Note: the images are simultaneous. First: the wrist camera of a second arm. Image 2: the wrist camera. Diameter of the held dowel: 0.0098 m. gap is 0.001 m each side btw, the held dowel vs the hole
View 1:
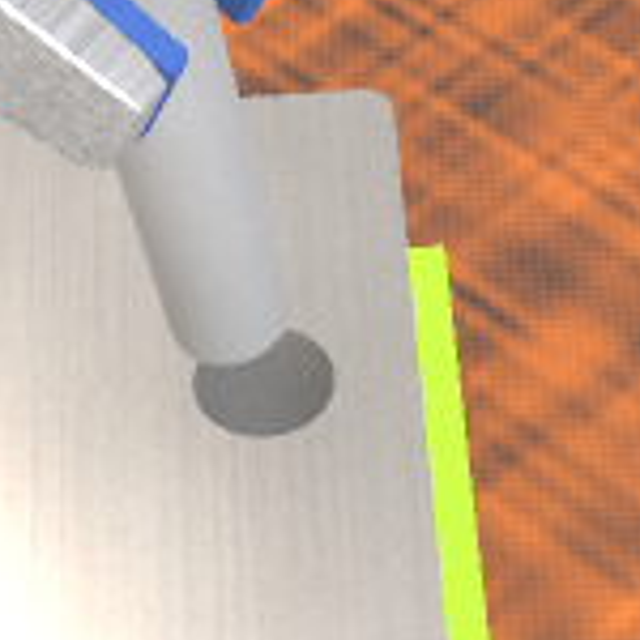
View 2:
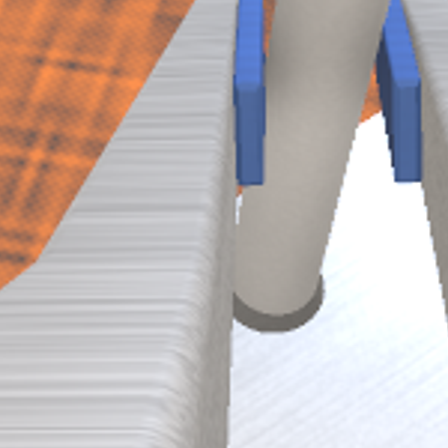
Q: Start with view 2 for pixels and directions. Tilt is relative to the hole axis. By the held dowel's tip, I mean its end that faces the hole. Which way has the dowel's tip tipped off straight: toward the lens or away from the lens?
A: Away from the lens, by 3°.
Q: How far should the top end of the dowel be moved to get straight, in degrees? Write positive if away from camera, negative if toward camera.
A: +3°
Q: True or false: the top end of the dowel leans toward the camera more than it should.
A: True
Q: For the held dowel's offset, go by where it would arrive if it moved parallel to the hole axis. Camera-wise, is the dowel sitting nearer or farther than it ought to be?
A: nearer
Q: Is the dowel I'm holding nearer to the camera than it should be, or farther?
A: It's nearer than it should be.
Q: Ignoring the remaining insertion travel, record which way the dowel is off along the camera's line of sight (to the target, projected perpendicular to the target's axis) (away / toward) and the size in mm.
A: Toward, 3 mm
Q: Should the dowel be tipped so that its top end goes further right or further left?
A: left
